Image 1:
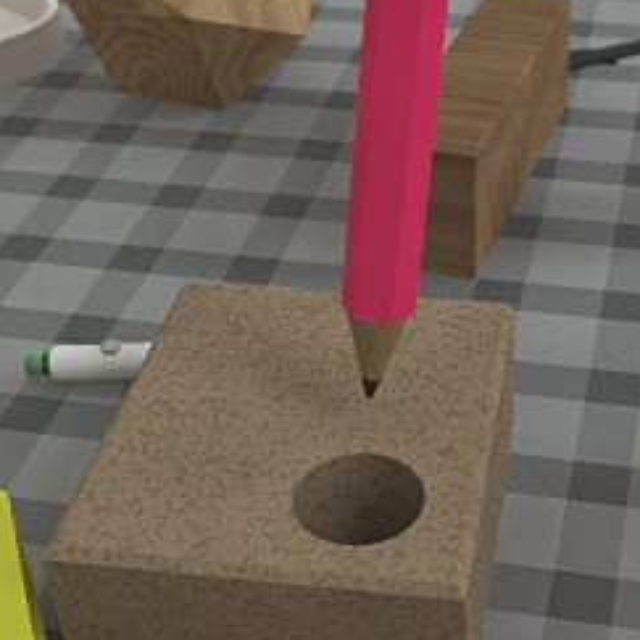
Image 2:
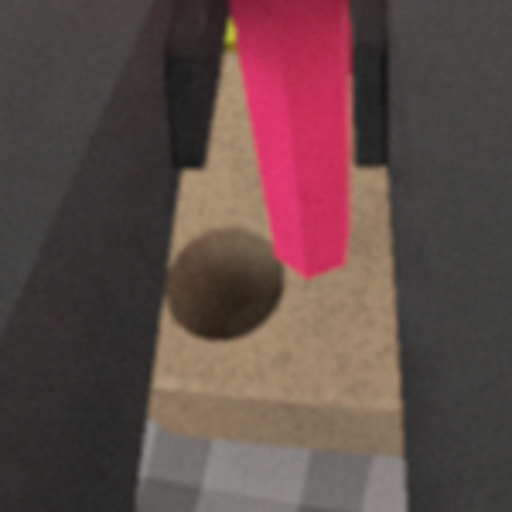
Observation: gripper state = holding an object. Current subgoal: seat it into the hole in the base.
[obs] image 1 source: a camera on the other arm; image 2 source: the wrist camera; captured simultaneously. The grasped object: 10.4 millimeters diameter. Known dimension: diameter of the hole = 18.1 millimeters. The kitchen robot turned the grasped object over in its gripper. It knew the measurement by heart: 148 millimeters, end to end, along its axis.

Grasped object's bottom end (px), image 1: (369, 396)
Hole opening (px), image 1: (358, 497)
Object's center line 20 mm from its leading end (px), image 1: (381, 266)
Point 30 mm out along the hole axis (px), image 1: (344, 319)
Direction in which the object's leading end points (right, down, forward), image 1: [-0.10, 0.89, 0.44]
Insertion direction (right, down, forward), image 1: [0.03, 0.79, 0.62]
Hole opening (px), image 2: (224, 283)
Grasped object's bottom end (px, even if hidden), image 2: (315, 269)
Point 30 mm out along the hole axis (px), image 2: (157, 196)
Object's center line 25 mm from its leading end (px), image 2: (310, 216)
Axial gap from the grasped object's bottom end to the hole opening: 5.6 mm
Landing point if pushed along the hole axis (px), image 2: (324, 284)
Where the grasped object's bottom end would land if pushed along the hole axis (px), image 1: (371, 426)
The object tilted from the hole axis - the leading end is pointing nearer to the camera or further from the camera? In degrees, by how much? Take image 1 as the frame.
11° nearer
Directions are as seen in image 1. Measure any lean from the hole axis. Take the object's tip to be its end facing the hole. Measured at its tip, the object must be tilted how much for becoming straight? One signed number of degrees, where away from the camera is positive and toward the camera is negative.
+11°
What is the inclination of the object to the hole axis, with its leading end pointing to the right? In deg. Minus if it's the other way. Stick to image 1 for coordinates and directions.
-8
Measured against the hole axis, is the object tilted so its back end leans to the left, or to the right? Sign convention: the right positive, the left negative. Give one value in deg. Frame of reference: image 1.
+8
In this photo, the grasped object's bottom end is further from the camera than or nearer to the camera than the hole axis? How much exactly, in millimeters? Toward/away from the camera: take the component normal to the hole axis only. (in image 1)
14.6 mm further
